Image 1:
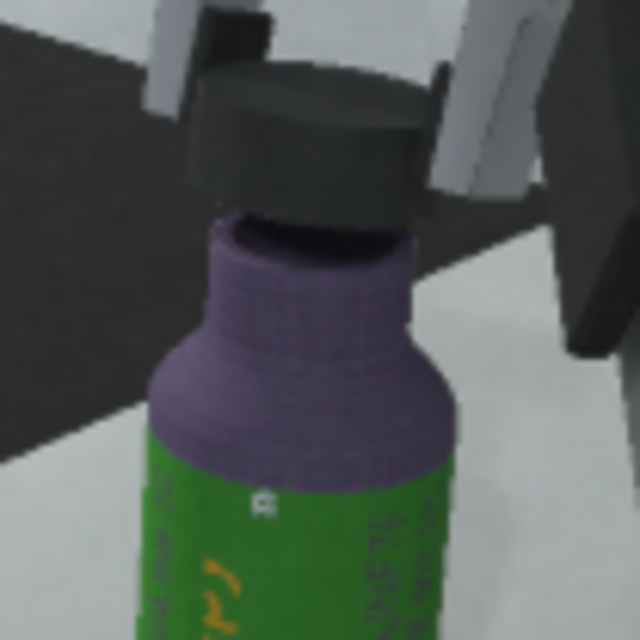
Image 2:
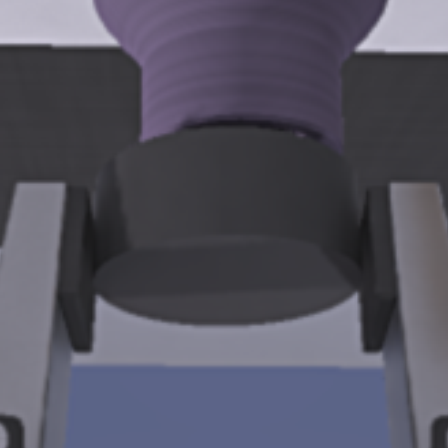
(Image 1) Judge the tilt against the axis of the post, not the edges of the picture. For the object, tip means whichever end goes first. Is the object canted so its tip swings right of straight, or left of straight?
Left
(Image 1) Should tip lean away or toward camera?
away
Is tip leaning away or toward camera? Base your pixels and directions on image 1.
toward
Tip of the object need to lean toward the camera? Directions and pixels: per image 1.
No
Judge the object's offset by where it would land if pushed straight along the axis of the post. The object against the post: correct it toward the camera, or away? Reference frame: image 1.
toward the camera
